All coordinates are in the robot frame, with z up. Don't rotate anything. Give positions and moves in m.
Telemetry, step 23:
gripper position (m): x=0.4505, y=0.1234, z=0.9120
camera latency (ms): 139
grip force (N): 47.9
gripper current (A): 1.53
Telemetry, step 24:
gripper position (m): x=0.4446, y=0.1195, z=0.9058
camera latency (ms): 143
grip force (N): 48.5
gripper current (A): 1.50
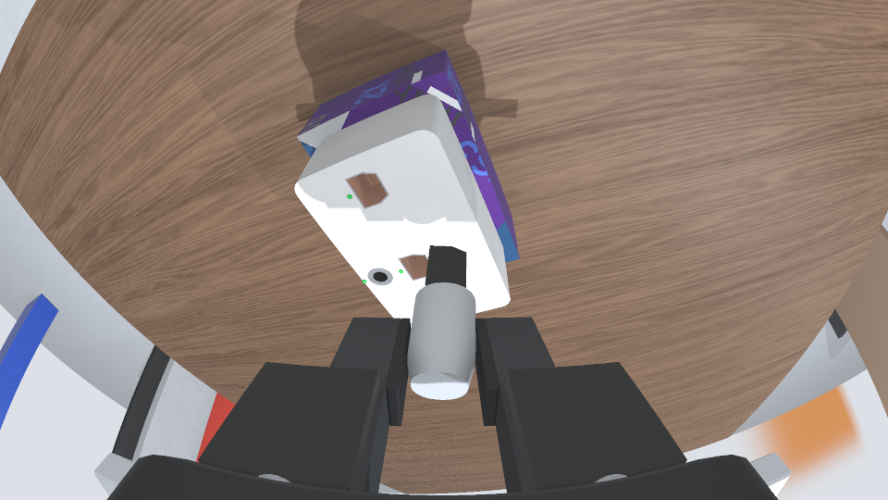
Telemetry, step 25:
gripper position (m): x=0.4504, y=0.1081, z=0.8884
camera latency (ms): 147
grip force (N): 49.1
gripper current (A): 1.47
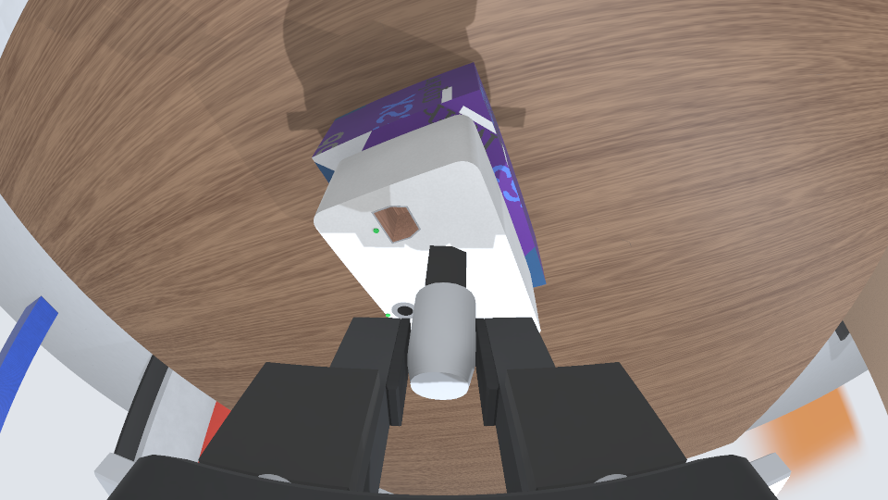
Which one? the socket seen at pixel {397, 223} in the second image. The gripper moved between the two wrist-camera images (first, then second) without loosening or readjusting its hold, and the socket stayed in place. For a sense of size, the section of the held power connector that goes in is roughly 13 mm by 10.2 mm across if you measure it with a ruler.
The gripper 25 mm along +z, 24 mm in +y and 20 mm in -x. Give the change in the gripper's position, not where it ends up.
x=-0.0200, y=0.0240, z=0.0250
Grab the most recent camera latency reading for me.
147 ms
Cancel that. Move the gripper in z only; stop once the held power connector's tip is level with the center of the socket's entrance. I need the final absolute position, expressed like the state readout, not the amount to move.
x=0.4504, y=0.1081, z=0.8692
